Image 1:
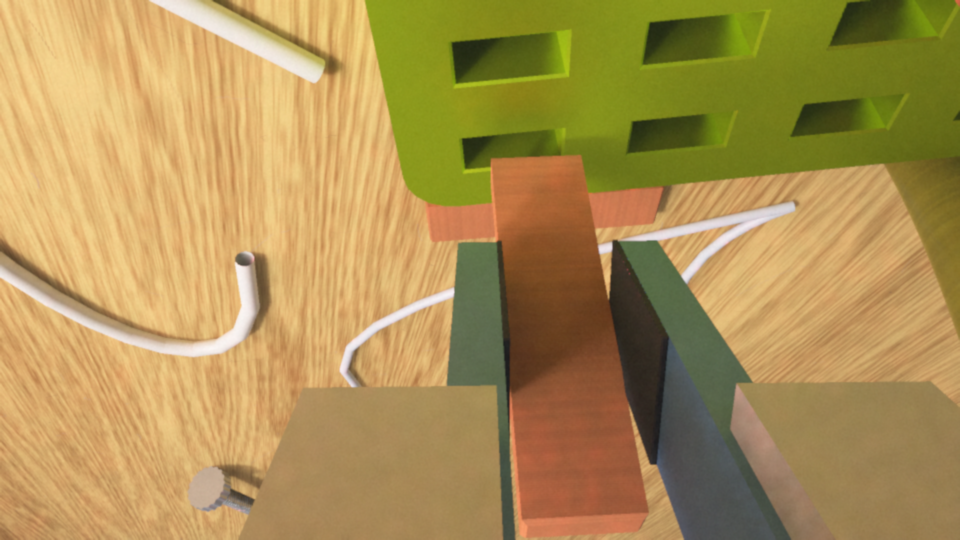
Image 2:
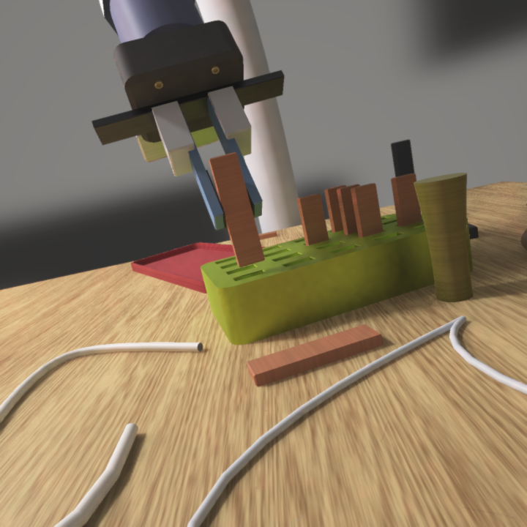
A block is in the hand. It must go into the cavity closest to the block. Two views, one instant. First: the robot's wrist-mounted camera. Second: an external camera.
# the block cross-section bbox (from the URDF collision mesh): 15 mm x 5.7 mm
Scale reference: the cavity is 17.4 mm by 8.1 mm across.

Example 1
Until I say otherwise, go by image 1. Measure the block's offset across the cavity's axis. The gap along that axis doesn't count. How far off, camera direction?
1.7 mm too close to the camera.
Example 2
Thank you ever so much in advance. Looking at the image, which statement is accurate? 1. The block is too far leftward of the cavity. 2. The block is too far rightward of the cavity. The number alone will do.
2
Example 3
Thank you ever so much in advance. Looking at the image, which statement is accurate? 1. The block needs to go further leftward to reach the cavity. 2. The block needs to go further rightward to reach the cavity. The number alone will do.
1
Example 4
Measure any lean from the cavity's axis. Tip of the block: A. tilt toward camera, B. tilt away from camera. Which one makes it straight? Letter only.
A
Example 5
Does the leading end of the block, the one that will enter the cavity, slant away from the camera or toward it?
away
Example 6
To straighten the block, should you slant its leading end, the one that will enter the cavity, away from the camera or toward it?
toward
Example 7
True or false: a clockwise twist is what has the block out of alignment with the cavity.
True
